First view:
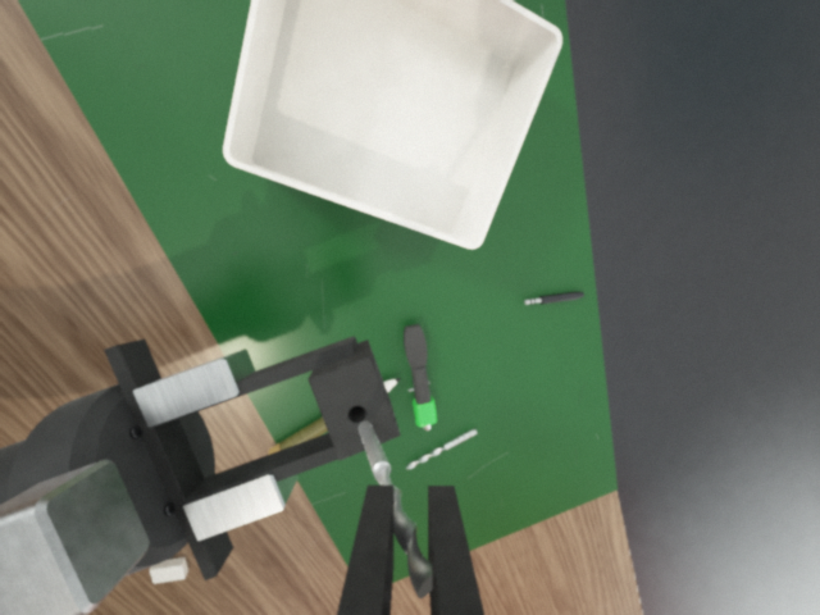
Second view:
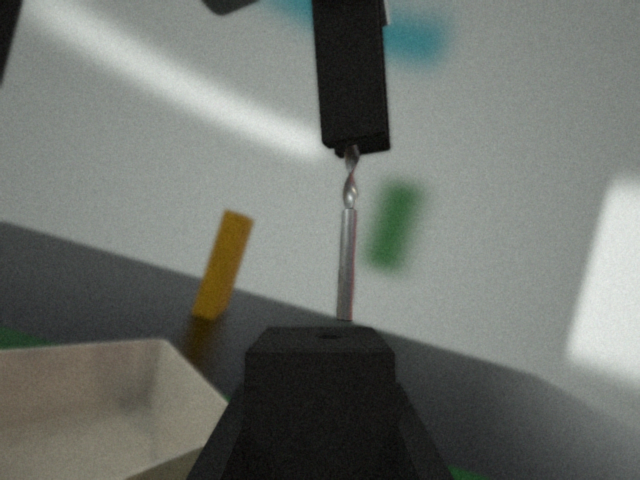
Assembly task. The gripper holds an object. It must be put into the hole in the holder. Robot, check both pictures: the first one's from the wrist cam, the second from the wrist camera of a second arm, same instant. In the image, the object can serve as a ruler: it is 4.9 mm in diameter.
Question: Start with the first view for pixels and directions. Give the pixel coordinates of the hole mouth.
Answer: [357, 414]
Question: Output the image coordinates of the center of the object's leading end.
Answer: [364, 427]
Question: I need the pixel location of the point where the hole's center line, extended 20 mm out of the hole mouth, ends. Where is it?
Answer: [357, 436]
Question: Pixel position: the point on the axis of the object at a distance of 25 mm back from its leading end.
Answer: [378, 460]
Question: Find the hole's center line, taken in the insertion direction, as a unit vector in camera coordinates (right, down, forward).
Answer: [-0.14, -0.04, 0.99]
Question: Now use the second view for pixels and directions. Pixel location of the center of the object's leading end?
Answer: [344, 321]
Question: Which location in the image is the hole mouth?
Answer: [329, 335]
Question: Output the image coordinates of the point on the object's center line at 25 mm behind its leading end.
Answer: [348, 230]
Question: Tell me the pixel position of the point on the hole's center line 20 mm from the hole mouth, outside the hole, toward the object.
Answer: [329, 258]
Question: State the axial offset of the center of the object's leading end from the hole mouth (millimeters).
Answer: 3.4
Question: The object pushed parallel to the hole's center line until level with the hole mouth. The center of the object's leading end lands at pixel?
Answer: [344, 334]
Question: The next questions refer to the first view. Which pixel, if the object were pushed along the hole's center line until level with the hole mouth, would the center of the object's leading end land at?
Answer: [364, 423]
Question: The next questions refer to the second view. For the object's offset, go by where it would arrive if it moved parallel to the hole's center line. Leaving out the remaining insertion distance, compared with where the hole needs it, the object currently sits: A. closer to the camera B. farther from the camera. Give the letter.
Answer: B
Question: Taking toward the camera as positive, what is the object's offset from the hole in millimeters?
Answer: -1.6 mm
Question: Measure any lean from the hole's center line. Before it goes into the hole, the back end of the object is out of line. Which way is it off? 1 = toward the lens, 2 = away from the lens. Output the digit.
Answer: 2
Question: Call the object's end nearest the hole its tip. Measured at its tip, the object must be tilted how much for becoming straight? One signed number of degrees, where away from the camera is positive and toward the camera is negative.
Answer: +7°
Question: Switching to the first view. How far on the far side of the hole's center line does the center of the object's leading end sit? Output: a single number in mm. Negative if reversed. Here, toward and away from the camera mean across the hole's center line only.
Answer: 3.5
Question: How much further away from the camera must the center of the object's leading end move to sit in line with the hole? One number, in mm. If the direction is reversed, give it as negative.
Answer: -3.5
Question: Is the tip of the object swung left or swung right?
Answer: It's swung left.
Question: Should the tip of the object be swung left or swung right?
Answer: It should be swung right.
